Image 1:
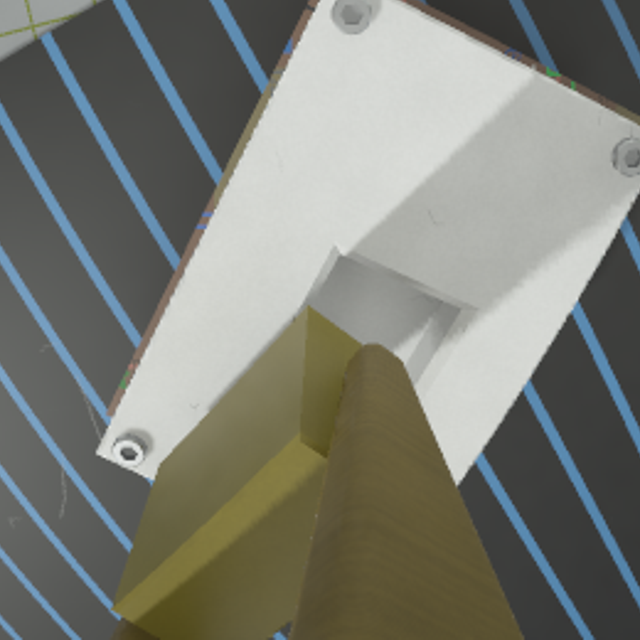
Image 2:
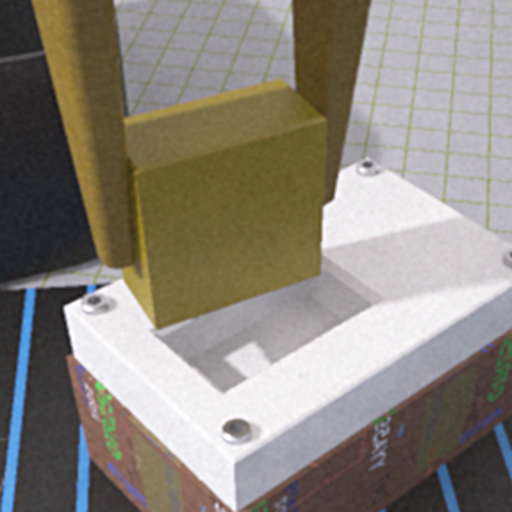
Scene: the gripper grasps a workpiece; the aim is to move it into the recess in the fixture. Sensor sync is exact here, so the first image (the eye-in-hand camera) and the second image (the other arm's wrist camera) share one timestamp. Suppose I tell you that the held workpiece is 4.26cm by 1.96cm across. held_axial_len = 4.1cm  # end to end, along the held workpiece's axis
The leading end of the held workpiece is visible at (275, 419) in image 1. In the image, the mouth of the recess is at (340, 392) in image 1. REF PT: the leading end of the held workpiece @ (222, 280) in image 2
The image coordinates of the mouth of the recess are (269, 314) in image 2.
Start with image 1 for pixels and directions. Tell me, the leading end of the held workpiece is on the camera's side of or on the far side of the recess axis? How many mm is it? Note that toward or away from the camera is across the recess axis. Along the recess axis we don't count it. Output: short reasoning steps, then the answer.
Image 1: leading end at (275, 419), recess at (340, 392)
Image 2: leading end at (222, 280), recess at (269, 314)
Let g be the gap along the axis, d the offset away from image 1's camera, and s the offset to the right in image 1
s ≈ -11.5 mm
In image 1 it looks 4.5 mm out along the axis: 0.49 g + 0.87 d + 0.07 s = 4.5
In image 2 it looks 8.0 mm out along the axis: 0.76 g - 0.59 d - 0.28 s = 8.0
Solving: g = 7.7 mm, d = 1.8 mm
Answer: Far side, 1.8 mm

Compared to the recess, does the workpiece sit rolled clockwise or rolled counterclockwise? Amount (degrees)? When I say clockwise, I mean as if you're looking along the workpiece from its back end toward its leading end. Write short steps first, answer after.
Across its leading end, its midline runs from (233, 390) to (315, 446)
Matched to the recess, that would run from (227, 398) to (321, 438)
So it's rolled about 13° clockwise
Answer: Clockwise, 13°
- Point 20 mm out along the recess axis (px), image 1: (342, 451)
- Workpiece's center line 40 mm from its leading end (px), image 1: (257, 565)
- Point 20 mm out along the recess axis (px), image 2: (269, 246)
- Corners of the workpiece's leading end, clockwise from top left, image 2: (127, 284), (281, 235), (316, 276), (158, 330)
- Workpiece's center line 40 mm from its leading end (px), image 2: (214, 126)
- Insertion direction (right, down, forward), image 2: [-0.02, 0.67, 0.75]
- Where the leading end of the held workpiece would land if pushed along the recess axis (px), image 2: (224, 305)
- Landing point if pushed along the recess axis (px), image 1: (277, 398)
